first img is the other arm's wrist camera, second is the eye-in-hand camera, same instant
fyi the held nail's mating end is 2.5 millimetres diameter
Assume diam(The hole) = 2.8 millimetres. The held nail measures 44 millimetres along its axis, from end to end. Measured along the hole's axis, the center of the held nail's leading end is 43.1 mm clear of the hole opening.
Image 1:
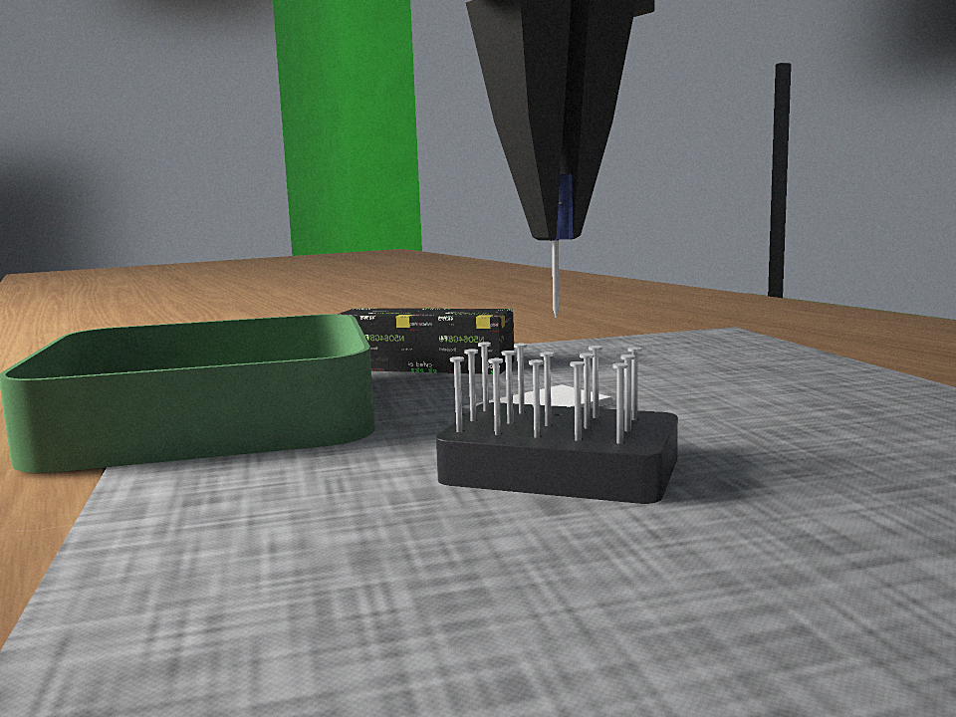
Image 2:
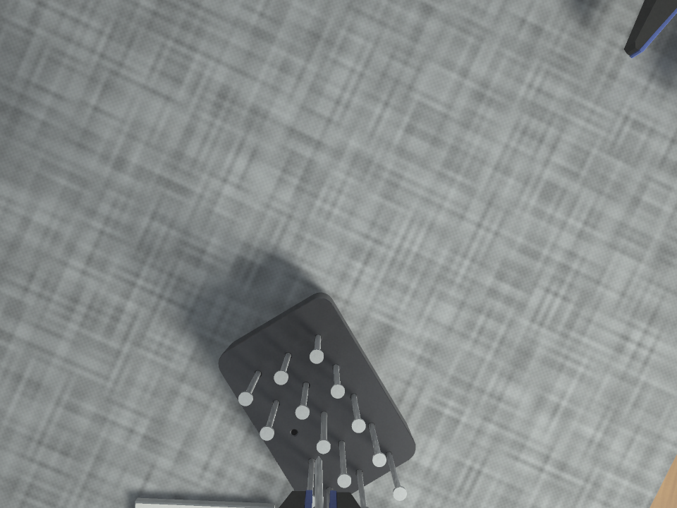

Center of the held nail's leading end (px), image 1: (556, 317)
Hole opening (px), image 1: (558, 414)
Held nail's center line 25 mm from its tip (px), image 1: (555, 252)
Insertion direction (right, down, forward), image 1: [0.03, 0.98, 0.19]
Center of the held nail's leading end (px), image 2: (318, 456)
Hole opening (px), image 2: (294, 432)
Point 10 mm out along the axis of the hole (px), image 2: (292, 443)
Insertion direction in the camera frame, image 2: [-0.03, -0.05, 1.00]
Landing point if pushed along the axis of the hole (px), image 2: (320, 406)
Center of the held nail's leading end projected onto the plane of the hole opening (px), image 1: (557, 426)

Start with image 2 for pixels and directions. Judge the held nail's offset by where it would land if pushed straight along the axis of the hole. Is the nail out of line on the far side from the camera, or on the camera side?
On the camera side, 13.0 mm.
